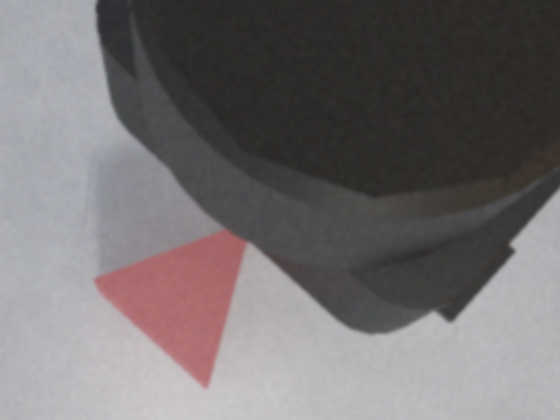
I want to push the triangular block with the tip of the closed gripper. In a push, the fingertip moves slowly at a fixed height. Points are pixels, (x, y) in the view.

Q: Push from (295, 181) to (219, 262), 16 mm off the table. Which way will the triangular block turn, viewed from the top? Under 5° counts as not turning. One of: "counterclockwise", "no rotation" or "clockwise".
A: no rotation
